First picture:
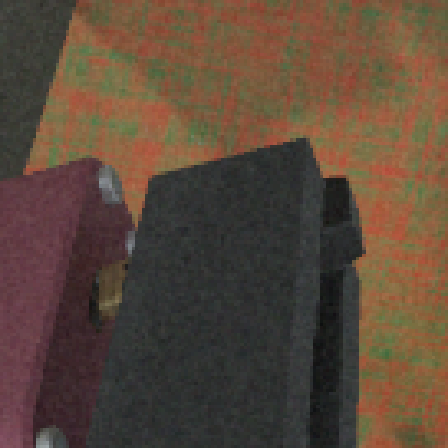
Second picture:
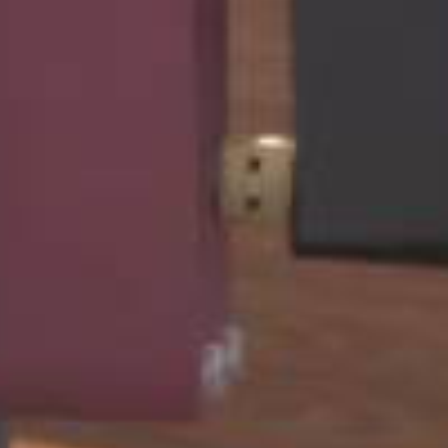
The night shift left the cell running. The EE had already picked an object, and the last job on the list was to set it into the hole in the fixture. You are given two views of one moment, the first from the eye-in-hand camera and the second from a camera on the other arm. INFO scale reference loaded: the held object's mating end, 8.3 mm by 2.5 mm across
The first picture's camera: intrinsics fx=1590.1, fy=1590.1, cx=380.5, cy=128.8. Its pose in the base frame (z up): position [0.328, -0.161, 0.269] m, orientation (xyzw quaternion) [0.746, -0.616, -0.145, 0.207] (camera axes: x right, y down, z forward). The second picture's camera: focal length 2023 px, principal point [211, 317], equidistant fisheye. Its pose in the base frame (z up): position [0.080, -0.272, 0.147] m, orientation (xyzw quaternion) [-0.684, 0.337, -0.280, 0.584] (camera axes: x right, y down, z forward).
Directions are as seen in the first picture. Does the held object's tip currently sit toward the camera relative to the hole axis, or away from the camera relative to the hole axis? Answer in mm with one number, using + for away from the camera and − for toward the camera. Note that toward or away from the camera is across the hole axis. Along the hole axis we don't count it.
+0.6

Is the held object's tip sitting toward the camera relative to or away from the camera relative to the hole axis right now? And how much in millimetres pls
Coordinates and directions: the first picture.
0.6 mm away

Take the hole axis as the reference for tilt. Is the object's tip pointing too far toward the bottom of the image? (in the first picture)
Yes

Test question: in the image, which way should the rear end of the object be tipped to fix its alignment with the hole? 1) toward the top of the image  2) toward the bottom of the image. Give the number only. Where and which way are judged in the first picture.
2

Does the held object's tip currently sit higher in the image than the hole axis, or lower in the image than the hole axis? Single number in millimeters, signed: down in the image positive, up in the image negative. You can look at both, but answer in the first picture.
-0.6

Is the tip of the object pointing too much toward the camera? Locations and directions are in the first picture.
Yes
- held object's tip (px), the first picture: [101, 293]
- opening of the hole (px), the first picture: [98, 300]
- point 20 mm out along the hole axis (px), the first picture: [278, 252]
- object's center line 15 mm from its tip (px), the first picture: [235, 251]
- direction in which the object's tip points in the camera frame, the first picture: [-0.95, 0.30, 0.06]
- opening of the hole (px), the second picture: [216, 172]
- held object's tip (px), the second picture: [220, 180]
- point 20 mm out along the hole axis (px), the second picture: [431, 174]
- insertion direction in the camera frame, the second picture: [-0.98, -0.02, 0.18]
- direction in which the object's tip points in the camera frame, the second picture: [-0.99, -0.07, 0.15]
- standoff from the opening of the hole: 0.4 mm
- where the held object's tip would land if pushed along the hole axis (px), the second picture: [216, 180]
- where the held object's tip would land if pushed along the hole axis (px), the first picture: [98, 294]
